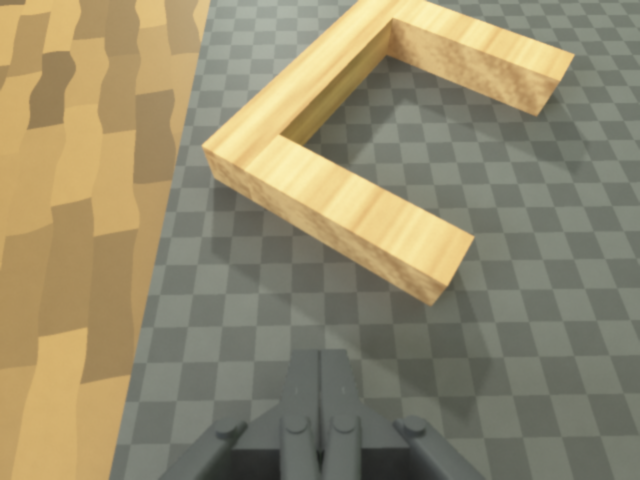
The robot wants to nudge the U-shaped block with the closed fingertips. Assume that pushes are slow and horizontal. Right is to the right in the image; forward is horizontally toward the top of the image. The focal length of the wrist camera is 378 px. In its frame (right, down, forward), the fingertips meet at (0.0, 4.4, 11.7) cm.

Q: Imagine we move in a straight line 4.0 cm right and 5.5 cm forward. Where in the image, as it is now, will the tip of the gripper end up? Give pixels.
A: (424, 227)

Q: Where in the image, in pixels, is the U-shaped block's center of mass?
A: (373, 103)

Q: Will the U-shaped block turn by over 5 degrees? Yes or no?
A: Yes
